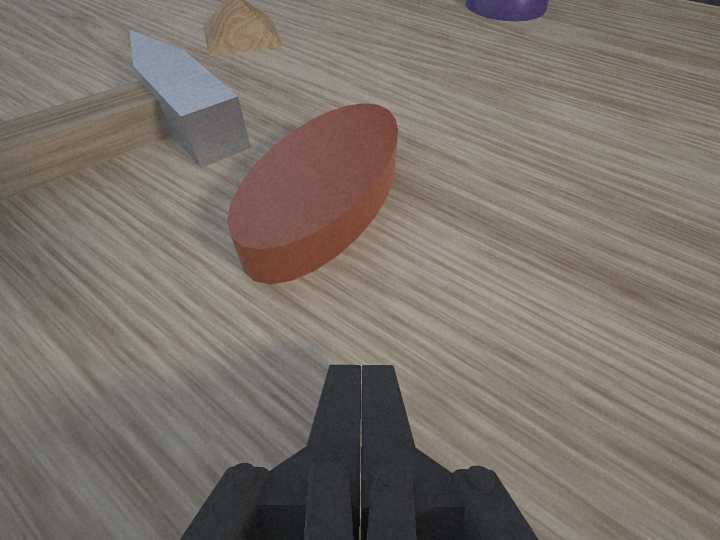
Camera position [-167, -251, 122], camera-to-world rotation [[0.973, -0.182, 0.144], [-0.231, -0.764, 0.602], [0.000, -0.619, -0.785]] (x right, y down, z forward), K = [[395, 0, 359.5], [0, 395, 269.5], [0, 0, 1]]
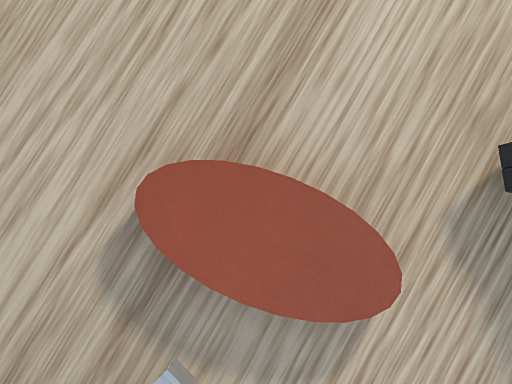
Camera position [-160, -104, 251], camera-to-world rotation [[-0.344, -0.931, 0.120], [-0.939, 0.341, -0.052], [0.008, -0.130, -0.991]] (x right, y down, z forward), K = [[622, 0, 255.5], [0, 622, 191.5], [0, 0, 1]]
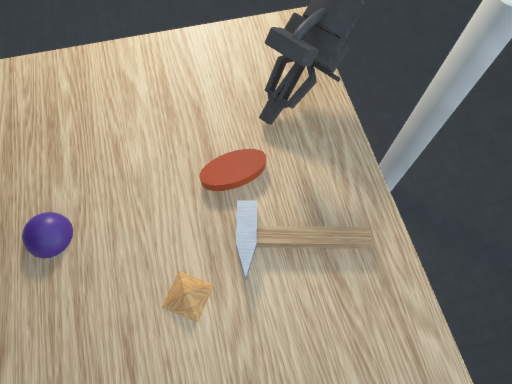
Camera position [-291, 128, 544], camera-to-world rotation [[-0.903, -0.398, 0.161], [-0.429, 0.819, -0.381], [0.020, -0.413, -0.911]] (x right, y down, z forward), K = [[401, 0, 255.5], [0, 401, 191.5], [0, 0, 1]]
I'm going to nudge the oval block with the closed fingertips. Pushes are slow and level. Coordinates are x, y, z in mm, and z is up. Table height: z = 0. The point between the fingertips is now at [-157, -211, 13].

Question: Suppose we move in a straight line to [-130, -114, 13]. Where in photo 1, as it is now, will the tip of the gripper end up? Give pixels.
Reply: [370, 171]

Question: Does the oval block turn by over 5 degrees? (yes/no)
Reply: yes

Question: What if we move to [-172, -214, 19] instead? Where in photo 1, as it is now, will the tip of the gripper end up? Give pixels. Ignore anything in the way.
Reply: [308, 413]
